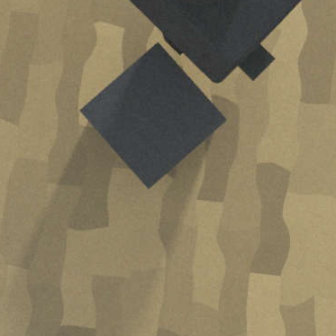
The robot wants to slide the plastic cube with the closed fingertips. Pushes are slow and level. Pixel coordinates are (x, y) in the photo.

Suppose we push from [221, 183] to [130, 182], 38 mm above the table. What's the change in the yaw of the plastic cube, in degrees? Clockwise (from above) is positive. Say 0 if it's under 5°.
25

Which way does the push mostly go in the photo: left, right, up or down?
left
